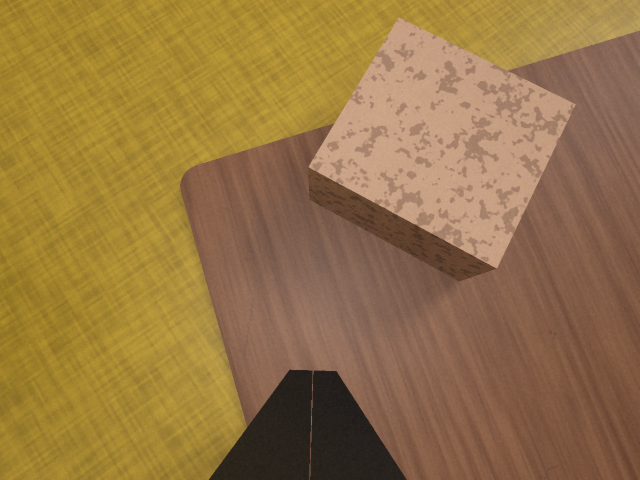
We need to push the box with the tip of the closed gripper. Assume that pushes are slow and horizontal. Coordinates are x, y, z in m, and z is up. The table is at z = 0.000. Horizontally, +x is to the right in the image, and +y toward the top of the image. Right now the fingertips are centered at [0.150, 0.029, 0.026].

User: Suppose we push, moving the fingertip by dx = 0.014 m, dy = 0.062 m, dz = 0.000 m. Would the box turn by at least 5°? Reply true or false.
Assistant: true

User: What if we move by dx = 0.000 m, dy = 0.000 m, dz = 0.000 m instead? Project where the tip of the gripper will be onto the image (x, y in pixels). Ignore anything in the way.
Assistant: [312, 378]

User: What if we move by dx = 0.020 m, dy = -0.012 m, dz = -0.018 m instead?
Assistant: [375, 414]

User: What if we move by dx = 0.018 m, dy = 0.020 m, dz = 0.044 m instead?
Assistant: [406, 292]

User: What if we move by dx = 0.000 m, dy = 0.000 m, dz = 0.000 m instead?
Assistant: [313, 379]

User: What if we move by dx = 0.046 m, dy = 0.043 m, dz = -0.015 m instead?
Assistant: [452, 239]
